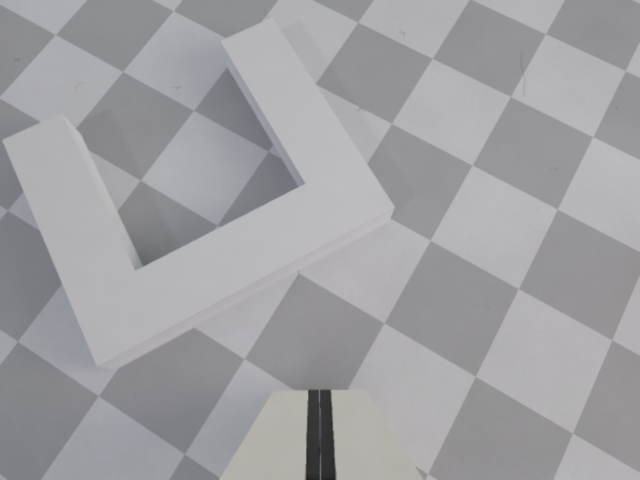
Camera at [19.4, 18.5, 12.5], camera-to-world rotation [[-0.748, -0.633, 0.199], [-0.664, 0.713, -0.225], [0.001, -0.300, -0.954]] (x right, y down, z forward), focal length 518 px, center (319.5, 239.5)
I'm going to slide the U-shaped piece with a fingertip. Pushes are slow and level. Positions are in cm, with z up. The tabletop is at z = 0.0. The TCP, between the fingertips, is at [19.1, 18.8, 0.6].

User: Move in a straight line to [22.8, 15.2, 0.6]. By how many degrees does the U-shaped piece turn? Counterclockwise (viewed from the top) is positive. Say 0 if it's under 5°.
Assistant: 23
